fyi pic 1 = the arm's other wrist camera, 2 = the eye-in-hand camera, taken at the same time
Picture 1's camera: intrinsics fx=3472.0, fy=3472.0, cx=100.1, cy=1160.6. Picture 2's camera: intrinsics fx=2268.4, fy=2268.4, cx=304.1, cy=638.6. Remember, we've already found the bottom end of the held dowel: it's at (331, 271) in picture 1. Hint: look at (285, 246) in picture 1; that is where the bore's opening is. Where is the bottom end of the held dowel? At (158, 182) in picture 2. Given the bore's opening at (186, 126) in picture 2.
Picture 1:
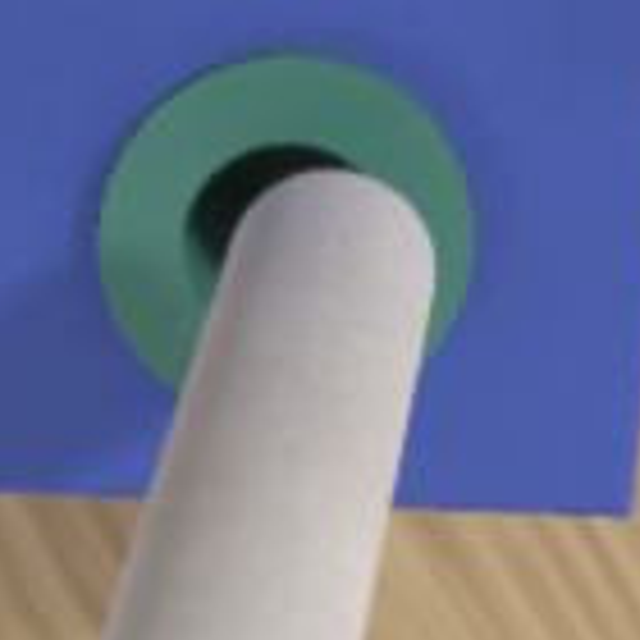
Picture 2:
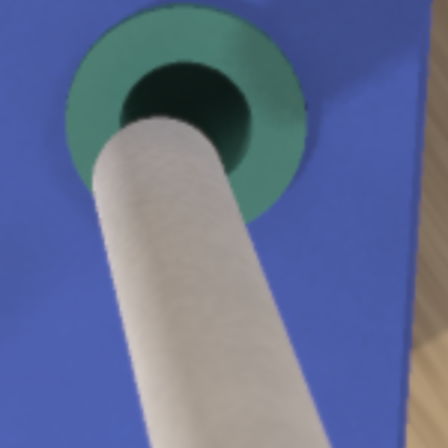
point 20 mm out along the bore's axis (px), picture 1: (291, 403)
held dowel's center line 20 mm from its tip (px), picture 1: (282, 456)
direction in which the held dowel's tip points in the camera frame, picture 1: [0.16, -0.59, 0.79]
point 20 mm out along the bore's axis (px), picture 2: (182, 230)
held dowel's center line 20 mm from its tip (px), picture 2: (188, 282)
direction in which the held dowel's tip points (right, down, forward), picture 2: [-0.16, -0.50, 0.85]
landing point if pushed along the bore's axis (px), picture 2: (160, 145)
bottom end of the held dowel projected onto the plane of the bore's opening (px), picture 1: (328, 216)
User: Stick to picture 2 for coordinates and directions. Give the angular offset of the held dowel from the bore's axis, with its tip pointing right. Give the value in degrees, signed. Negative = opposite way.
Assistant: -7
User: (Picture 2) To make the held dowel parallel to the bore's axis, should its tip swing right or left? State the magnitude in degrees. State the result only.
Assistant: 7° right
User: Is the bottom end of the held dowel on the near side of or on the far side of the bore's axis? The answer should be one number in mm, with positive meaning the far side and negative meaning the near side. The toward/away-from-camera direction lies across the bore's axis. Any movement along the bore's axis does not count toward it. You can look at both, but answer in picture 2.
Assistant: +1.6
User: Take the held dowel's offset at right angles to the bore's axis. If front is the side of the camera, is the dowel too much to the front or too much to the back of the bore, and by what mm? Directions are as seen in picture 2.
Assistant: Too much to the back, 1.6 mm.
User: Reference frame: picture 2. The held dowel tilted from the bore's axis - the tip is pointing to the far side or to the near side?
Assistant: far side
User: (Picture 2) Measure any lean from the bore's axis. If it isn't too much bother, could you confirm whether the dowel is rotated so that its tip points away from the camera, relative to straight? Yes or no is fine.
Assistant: Yes
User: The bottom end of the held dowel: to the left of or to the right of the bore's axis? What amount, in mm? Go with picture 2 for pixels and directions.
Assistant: 1.9 mm left
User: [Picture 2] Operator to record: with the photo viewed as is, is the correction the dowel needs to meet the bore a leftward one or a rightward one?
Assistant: Rightward
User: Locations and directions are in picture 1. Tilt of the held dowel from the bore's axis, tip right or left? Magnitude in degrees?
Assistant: 7° right
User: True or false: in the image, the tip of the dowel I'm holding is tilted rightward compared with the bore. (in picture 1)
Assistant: True
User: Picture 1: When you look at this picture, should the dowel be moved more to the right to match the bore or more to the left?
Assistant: left
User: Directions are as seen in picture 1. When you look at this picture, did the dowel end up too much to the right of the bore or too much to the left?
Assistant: right
